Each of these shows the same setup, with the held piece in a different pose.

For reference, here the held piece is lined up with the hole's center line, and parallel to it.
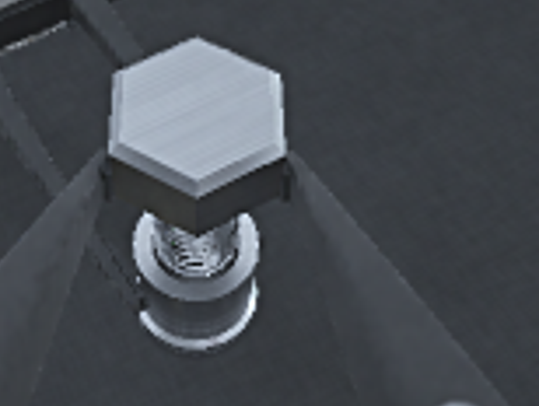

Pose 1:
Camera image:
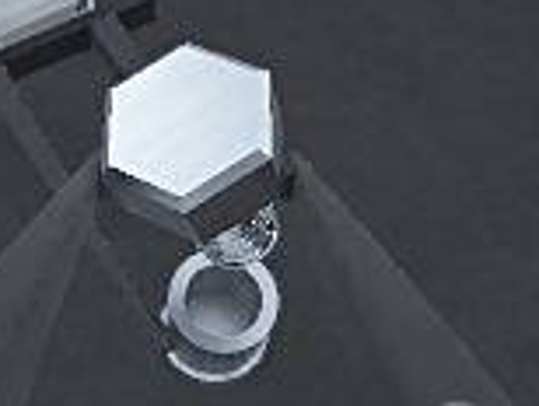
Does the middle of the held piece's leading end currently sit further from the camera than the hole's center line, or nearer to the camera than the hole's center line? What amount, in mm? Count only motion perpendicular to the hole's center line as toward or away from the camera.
further, 6.3 mm
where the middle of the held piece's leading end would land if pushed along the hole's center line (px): (224, 276)

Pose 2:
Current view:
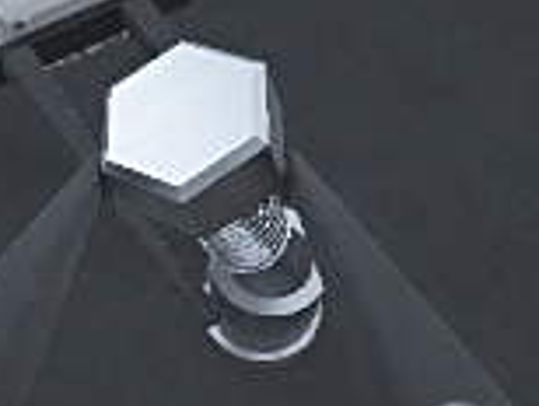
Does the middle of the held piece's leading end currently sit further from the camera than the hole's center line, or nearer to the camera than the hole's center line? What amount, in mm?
further, 0.9 mm
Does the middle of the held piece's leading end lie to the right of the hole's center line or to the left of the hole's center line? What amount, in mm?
left, 5.7 mm
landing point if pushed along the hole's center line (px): (247, 251)

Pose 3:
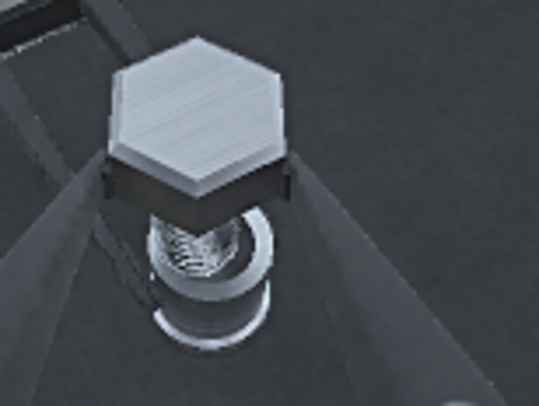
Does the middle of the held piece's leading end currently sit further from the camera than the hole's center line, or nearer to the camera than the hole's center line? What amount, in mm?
nearer, 0.2 mm
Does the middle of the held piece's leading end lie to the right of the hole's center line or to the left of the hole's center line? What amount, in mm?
left, 3.5 mm
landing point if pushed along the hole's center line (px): (196, 243)

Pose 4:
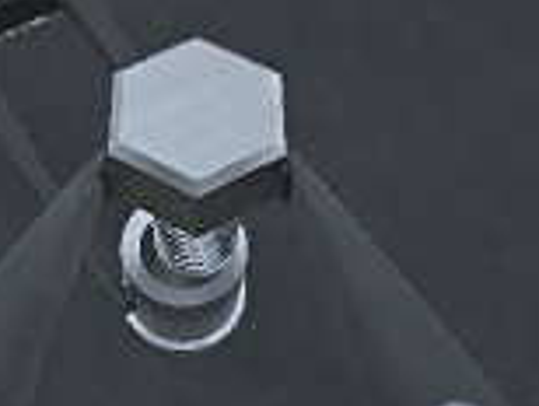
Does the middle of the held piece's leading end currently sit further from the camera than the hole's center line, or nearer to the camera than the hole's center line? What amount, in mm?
further, 1.8 mm
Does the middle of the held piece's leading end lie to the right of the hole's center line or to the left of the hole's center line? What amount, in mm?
right, 2.7 mm
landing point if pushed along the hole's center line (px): (196, 240)

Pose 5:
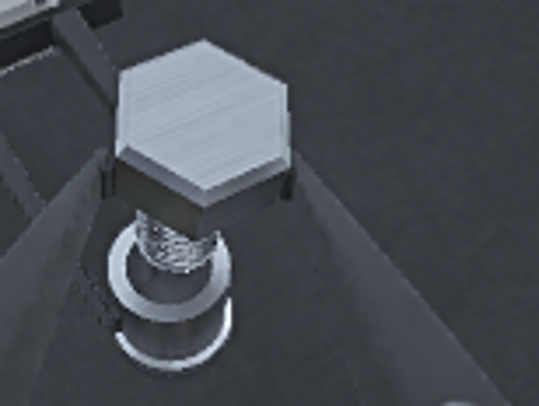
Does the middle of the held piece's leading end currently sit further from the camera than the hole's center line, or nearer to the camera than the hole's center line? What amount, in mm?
further, 4.1 mm
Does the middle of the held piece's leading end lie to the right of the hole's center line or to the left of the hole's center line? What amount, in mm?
right, 2.0 mm
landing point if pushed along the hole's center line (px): (176, 249)

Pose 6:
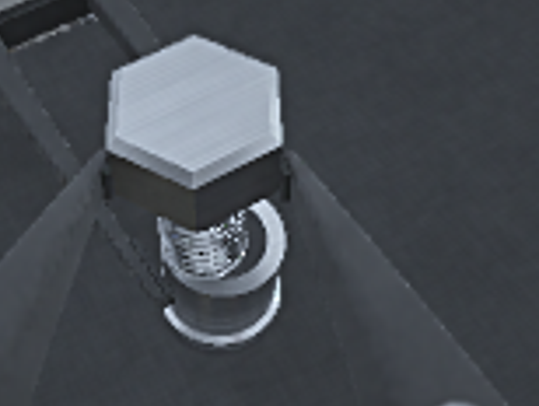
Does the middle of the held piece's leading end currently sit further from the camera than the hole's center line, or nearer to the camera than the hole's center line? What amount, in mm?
nearer, 2.1 mm
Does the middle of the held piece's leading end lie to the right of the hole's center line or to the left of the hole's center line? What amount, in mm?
left, 4.3 mm
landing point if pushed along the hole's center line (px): (204, 245)

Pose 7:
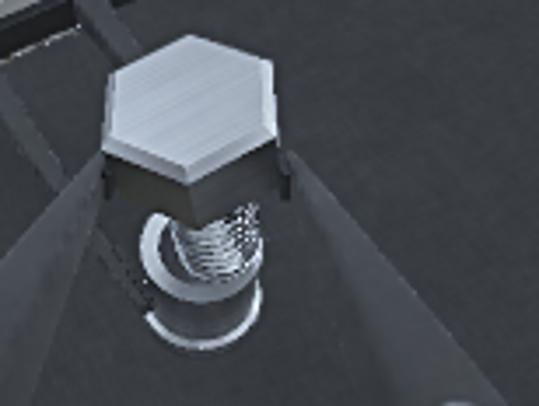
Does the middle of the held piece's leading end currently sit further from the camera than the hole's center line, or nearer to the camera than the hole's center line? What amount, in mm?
nearer, 3.4 mm
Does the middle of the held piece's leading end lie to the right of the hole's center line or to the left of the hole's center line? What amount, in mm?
right, 4.3 mm
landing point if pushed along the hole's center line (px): (218, 259)
